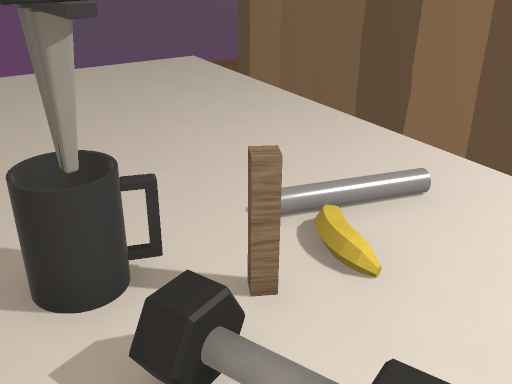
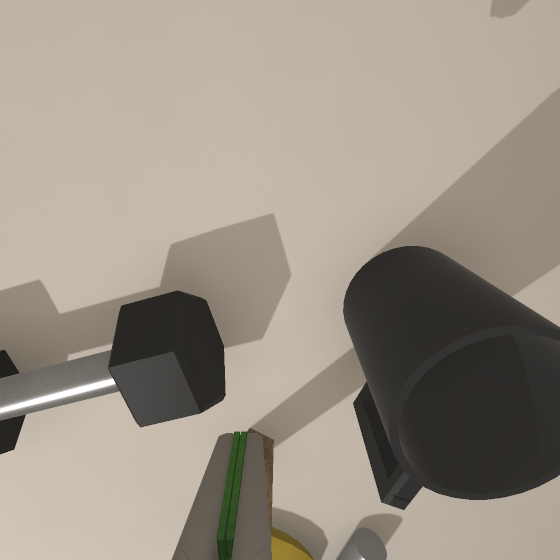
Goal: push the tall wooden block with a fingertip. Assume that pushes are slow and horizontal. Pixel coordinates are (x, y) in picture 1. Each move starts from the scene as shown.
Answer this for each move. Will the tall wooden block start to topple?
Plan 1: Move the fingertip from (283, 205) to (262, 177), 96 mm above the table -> Yes
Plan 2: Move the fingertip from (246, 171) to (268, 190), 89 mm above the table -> Yes
